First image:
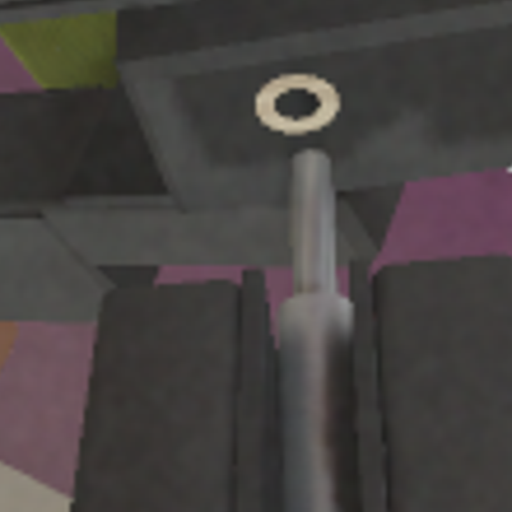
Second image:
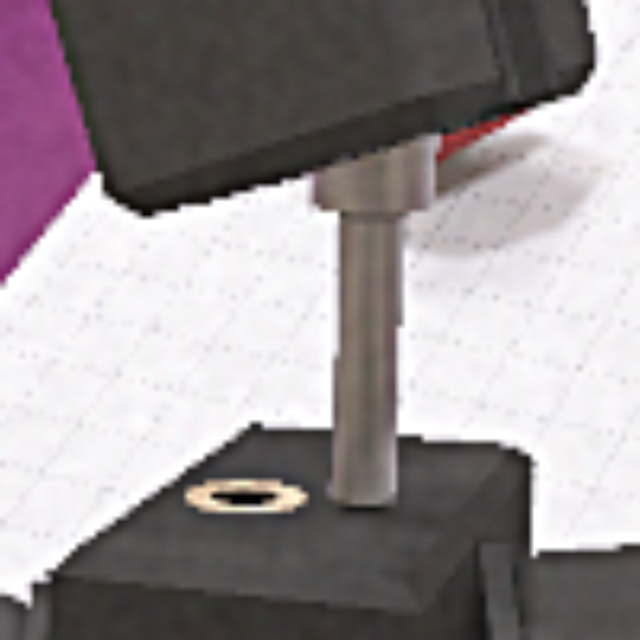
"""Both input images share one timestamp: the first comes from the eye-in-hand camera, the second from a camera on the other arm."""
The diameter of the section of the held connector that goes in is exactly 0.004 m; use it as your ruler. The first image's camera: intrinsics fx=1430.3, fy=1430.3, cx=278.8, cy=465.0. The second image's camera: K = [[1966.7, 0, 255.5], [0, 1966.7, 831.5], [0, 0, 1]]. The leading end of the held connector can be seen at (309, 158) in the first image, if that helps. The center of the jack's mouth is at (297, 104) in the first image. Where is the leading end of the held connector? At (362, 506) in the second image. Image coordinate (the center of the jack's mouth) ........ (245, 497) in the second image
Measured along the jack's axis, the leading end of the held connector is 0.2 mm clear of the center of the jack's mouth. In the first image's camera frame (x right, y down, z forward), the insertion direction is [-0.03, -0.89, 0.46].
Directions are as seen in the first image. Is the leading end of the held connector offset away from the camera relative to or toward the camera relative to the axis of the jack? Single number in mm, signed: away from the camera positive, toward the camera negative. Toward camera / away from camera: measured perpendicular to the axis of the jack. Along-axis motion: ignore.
7.6
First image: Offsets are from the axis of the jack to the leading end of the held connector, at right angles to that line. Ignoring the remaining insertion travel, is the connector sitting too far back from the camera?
Yes.
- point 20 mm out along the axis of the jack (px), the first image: (304, 284)
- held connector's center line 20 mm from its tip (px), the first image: (316, 333)
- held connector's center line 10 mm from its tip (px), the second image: (367, 343)
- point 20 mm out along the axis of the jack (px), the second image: (248, 166)
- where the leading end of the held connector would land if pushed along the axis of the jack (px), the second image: (362, 508)
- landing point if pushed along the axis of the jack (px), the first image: (309, 157)
